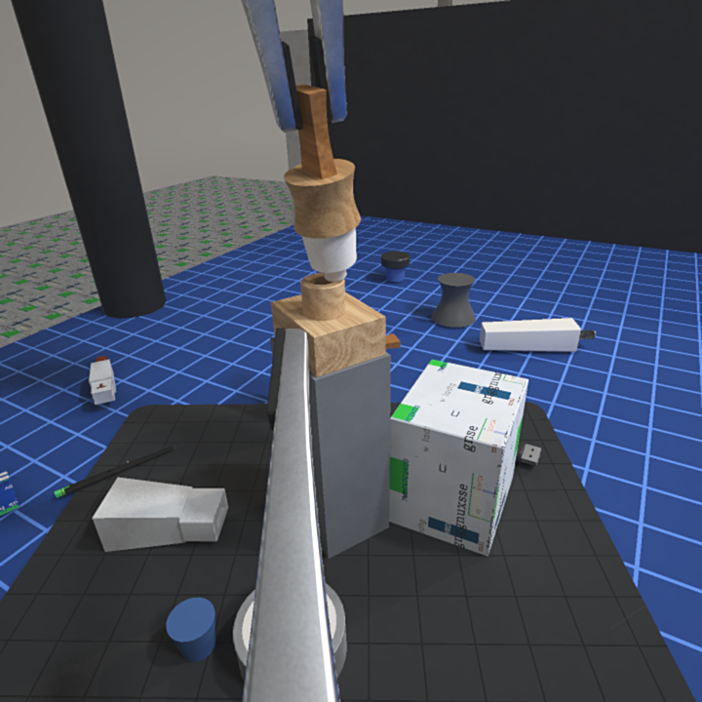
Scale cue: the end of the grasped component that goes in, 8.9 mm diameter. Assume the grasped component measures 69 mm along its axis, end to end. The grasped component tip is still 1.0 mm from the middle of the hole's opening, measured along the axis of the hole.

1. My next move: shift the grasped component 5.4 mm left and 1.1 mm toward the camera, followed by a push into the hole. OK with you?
No. Tilt the grasped component's tail end 5.6° right and 10.3° away from the camera, pivoting on its tip. Then make that move, and guide it straight in.
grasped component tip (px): [335, 275]
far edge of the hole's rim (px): [322, 275]
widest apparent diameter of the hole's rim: 24 px
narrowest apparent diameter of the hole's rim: 9 px
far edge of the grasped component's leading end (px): [335, 270]
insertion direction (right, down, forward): [0.03, 0.88, 0.48]
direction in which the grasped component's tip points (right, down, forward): [0.12, 0.77, 0.63]
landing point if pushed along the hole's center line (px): [335, 278]
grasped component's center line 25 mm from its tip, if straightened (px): [332, 213]
